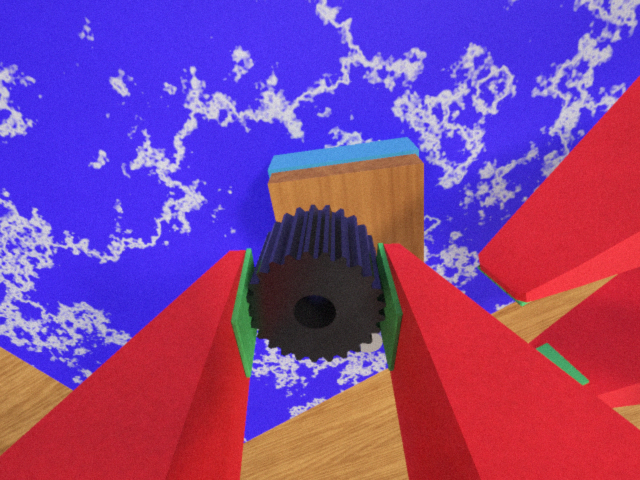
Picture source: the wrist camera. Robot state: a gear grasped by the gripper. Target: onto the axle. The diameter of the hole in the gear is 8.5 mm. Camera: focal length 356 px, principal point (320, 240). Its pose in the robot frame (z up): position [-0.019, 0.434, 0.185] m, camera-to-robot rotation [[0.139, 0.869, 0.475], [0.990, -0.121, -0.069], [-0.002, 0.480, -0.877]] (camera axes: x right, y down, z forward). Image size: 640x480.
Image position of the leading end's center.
(319, 255)

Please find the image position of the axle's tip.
(368, 342)

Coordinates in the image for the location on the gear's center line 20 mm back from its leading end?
(315, 307)

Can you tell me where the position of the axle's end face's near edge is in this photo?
(367, 331)

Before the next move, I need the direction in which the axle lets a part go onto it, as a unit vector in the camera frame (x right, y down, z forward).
[0.00, -0.48, 0.88]

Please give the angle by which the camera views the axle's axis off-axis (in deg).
45 degrees

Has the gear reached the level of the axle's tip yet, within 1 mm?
yes

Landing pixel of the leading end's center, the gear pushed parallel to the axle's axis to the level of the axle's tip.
(319, 254)

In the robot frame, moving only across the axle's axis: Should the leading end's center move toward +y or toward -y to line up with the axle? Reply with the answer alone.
+y

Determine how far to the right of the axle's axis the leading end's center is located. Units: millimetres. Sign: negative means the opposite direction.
-11

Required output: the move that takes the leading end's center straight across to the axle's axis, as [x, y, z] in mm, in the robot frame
[31.6, 10.0, 0.0]

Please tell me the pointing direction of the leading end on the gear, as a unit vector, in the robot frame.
[0.00, 0.04, -1.00]

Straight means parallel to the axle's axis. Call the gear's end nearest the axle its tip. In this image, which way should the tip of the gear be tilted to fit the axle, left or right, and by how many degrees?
Left, 2 degrees

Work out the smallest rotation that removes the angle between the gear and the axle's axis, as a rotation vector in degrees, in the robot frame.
[-2, 0, 0]

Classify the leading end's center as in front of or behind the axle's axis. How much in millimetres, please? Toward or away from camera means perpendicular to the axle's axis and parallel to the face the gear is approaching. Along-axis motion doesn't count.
in front, 31 mm

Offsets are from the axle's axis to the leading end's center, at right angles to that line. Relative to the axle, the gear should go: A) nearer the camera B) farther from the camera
B
